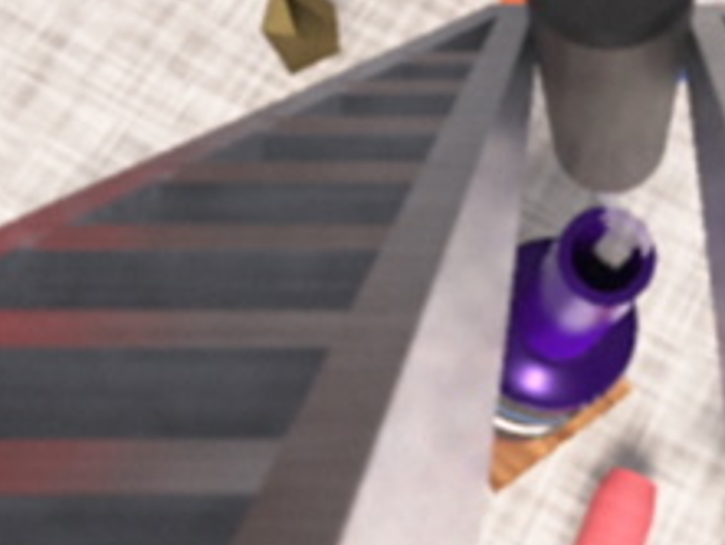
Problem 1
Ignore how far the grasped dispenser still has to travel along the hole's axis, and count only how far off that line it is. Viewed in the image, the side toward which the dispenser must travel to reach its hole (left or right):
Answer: Right
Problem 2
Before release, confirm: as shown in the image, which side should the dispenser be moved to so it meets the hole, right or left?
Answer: Right
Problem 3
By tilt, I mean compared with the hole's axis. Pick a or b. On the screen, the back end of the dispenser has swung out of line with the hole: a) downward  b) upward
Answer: a
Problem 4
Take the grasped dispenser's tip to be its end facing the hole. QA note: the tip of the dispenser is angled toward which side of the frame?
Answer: Right
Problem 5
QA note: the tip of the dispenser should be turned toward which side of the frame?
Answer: Left
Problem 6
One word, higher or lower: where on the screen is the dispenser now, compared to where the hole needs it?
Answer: higher
